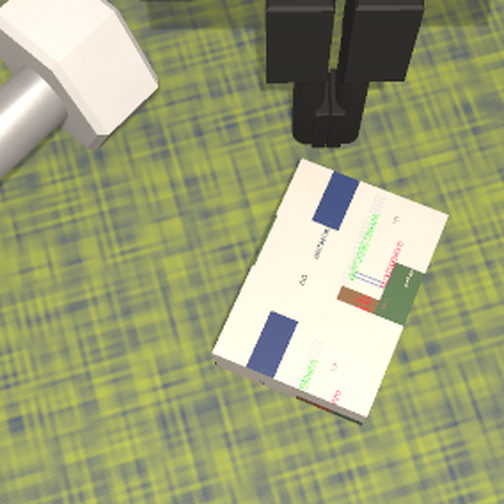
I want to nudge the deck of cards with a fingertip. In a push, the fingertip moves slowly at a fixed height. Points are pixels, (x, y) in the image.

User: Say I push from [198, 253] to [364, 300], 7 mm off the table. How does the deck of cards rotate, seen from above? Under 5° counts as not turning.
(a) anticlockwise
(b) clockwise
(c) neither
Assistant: c
